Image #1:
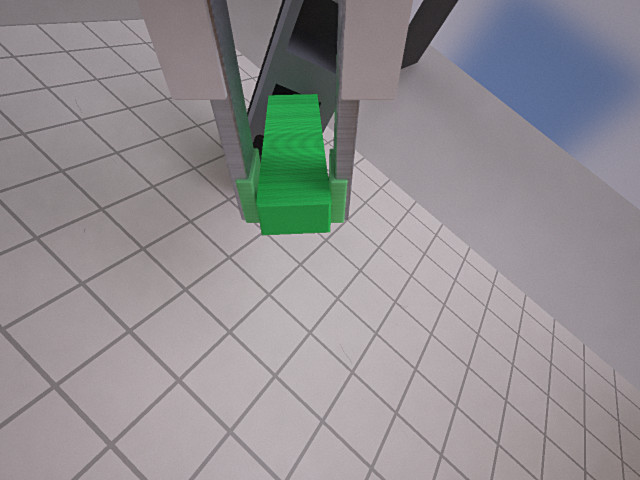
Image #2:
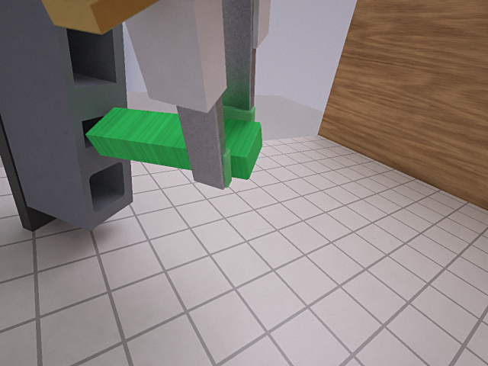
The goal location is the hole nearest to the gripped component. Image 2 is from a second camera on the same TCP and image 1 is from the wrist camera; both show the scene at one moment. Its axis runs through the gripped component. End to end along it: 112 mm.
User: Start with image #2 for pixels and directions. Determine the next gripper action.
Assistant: Tilt the gripped component's back end 7° down in the image and 3° away from the camera, pivoting on its tip. Turn it 24° clockwise, as seen from its back end. Then push it straight in.
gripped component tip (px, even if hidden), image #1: (293, 108)
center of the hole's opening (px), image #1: (293, 105)
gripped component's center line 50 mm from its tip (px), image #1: (294, 146)
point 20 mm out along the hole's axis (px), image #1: (292, 122)
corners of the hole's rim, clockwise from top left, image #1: (275, 83), (321, 102), (310, 125), (266, 108)
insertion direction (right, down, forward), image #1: [0.00, -0.78, 0.62]
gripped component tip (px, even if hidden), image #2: (105, 130)
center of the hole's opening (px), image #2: (102, 129)
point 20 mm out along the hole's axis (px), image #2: (125, 136)
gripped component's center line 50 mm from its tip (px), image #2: (166, 138)
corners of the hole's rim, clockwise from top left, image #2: (81, 121), (117, 112), (119, 136), (85, 148)
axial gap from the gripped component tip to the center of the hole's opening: 3 mm
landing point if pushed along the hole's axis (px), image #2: (102, 129)
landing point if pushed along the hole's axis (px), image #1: (294, 105)
